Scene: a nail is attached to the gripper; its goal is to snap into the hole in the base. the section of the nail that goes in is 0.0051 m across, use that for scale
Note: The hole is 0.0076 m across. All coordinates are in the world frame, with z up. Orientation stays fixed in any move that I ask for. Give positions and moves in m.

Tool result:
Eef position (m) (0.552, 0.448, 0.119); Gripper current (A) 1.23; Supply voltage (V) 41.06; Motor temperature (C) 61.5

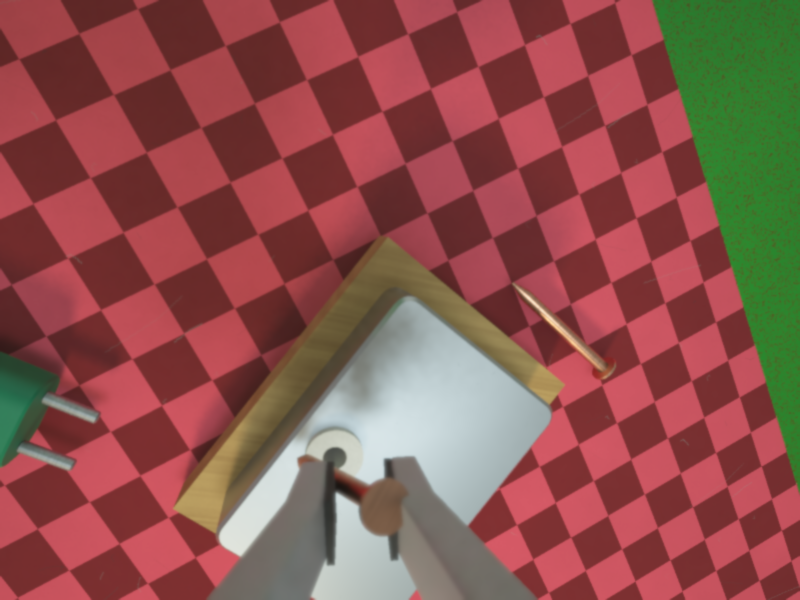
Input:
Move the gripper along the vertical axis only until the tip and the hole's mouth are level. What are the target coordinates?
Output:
(0.552, 0.448, 0.115)
